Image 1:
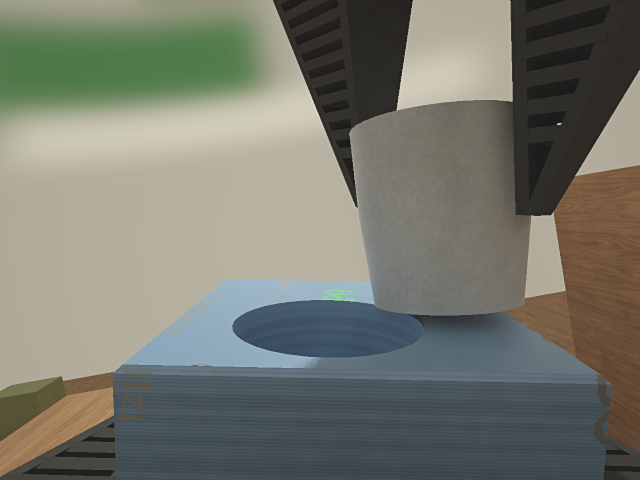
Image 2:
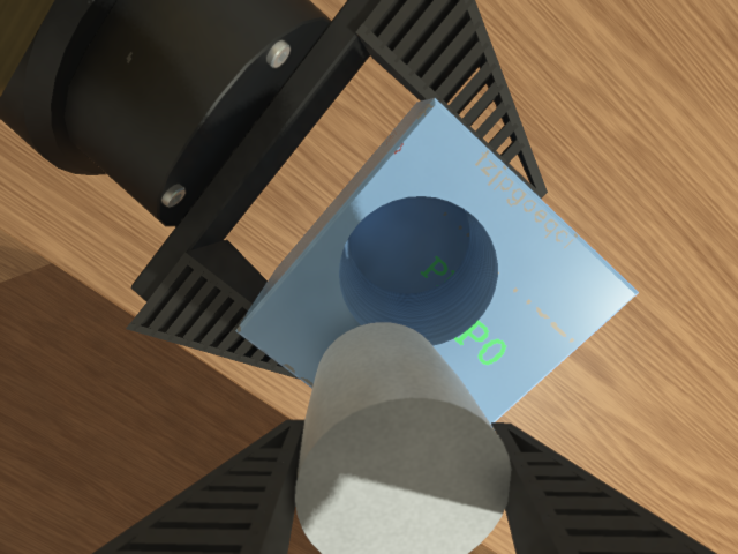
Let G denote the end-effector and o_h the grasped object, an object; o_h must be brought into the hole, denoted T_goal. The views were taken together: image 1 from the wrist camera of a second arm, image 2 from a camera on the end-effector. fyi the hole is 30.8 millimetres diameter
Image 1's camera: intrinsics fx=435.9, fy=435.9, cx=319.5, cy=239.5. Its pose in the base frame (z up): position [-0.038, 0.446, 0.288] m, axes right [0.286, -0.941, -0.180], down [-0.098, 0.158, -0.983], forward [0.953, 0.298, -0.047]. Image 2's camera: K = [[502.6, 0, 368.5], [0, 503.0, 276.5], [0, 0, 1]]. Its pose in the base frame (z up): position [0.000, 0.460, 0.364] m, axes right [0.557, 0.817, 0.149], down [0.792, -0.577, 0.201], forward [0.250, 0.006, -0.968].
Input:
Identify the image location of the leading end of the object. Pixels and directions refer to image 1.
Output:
(446, 301)

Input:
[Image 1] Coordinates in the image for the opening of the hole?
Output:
(327, 322)

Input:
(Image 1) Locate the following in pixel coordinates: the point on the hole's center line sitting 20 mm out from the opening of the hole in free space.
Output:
(329, 200)

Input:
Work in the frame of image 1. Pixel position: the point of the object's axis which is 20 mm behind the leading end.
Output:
(440, 192)

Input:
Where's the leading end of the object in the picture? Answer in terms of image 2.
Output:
(379, 380)

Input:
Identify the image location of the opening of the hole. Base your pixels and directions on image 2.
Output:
(418, 275)

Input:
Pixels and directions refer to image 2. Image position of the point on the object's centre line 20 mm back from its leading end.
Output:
(393, 442)

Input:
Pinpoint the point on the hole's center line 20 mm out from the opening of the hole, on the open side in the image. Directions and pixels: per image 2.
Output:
(427, 315)

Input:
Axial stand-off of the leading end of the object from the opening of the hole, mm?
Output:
1.7 mm

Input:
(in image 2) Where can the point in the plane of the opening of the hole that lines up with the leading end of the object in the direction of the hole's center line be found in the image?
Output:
(379, 376)

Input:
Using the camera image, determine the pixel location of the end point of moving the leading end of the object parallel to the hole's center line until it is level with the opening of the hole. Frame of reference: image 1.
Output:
(445, 310)

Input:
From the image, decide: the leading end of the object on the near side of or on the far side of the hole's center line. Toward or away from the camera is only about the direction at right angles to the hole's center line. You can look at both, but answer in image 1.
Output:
Far side

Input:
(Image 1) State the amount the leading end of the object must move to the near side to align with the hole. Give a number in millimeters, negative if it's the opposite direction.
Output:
11.9

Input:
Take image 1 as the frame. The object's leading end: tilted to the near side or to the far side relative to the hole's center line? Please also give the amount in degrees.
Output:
5 degrees to the near side

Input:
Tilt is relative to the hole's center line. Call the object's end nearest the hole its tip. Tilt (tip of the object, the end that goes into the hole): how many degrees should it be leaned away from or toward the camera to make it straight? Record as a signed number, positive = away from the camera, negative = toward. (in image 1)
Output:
5°

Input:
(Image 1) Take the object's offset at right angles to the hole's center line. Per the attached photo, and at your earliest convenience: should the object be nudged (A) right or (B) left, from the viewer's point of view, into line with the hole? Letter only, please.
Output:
B

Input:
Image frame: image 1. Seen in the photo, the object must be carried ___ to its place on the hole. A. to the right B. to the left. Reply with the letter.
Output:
B

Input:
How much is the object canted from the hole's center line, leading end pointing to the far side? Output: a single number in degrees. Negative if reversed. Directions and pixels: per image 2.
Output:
-1
